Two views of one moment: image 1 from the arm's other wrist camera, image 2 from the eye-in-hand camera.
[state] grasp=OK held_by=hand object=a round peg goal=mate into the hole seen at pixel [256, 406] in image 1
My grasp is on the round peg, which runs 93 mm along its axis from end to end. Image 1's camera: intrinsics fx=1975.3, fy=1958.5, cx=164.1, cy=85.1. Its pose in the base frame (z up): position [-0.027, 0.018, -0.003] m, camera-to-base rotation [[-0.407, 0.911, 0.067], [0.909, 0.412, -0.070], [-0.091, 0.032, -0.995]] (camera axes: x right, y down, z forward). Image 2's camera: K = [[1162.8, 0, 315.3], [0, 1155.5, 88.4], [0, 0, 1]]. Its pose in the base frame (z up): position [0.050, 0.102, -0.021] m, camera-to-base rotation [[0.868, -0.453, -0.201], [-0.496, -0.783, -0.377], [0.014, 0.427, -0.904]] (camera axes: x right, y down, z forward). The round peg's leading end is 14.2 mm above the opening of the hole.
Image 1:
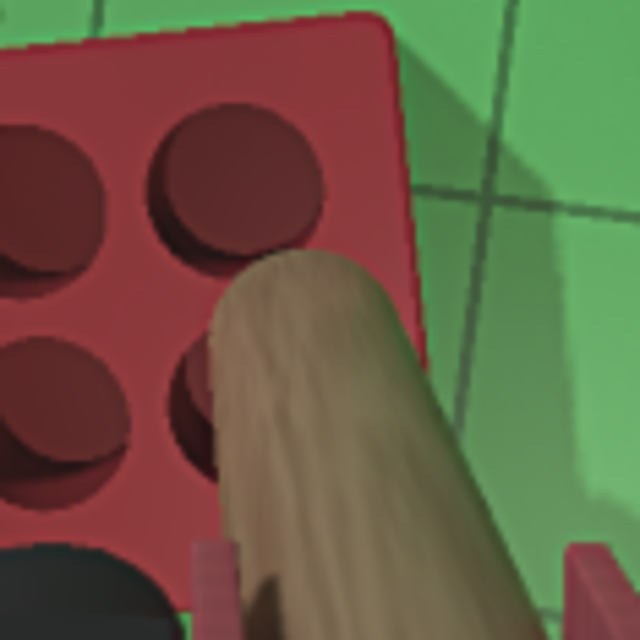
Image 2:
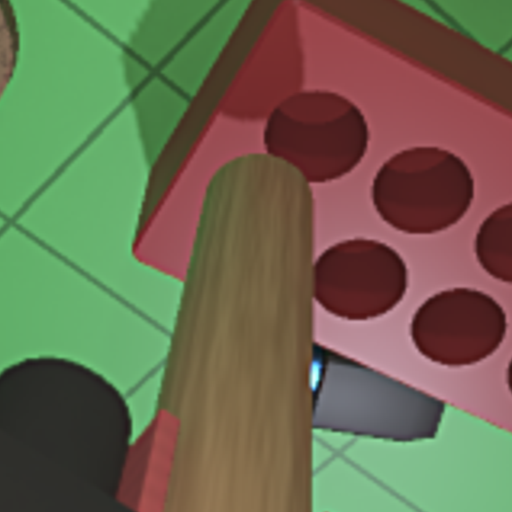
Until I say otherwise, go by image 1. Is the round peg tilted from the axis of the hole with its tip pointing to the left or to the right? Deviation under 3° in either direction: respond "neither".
left

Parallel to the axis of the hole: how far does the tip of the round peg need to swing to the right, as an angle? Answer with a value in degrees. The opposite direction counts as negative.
+5.0

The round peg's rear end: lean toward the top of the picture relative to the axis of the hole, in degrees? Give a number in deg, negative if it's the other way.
-5.5

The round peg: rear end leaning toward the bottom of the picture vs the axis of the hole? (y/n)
yes

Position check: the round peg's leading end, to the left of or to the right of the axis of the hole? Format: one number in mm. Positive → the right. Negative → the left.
+4.8

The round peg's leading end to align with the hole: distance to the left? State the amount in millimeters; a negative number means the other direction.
+4.8

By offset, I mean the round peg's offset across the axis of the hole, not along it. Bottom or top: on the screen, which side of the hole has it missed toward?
top

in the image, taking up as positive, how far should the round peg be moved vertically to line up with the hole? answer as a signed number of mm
-8.4 mm

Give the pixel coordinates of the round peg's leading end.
(305, 342)

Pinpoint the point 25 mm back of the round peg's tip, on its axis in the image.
(328, 430)

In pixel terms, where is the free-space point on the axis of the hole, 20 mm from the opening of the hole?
(245, 452)

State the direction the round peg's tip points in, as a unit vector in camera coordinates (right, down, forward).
[0.00, -0.13, 0.99]

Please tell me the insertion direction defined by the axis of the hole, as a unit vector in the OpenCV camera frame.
[0.09, -0.03, 1.00]

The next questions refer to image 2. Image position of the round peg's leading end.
(258, 204)

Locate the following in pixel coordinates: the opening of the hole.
(316, 137)

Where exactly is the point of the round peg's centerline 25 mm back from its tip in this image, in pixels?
(249, 281)

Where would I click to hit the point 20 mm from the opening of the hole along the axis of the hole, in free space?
(318, 201)

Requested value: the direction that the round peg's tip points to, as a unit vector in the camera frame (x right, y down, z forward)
[0.00, -0.31, 0.95]

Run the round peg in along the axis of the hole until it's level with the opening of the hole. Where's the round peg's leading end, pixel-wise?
(261, 159)

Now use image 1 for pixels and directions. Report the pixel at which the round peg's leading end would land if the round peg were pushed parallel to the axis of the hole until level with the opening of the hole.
(308, 317)

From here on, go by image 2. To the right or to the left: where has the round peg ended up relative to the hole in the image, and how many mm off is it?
To the left, 8.7 mm

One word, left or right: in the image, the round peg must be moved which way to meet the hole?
right

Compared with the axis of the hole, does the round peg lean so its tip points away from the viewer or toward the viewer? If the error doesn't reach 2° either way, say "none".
away

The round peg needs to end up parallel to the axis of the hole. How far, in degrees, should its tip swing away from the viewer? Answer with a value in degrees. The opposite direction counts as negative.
-7.4
